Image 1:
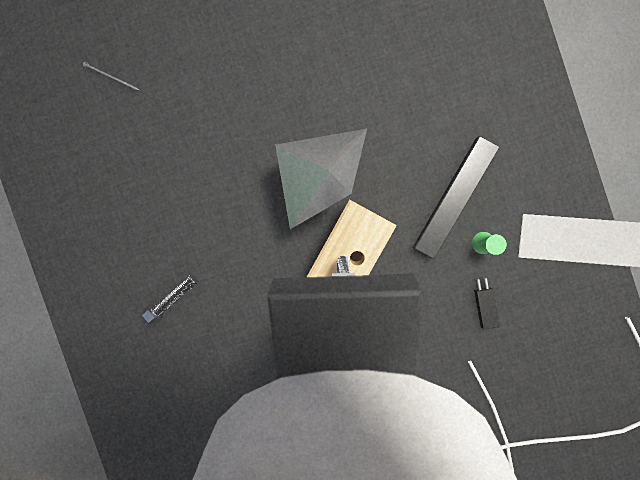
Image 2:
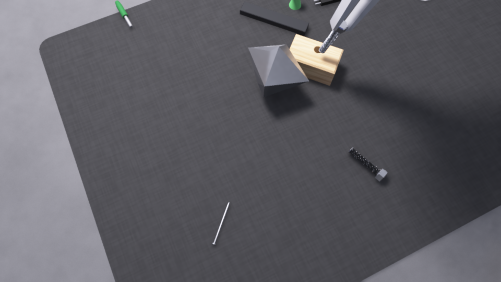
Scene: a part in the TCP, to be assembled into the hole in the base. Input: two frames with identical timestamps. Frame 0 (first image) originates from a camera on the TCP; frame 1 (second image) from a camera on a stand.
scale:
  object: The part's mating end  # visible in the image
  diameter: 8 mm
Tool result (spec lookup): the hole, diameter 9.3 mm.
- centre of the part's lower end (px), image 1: (343, 260)
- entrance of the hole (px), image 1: (357, 258)
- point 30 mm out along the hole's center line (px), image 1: (359, 263)
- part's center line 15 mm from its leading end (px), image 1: (343, 270)
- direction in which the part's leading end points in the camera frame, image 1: [0.05, -0.32, 0.94]
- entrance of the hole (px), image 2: (318, 49)
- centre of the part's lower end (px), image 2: (321, 50)
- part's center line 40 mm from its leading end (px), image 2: (339, 26)
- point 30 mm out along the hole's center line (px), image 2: (323, 33)
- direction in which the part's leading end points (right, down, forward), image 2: [-0.28, 0.39, 0.88]
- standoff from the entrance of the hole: 10.7 mm
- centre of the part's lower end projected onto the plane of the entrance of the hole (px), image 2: (320, 56)
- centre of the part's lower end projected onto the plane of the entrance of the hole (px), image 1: (343, 259)
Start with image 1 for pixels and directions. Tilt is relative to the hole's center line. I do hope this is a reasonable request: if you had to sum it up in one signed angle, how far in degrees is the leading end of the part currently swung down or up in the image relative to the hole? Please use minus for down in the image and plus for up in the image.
+16.5°
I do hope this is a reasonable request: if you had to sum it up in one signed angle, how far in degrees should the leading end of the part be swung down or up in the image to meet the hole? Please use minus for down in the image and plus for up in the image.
-16.5°
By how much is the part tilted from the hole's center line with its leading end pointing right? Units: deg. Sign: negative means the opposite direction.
-0.9
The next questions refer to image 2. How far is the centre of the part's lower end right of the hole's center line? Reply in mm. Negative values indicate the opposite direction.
4.4
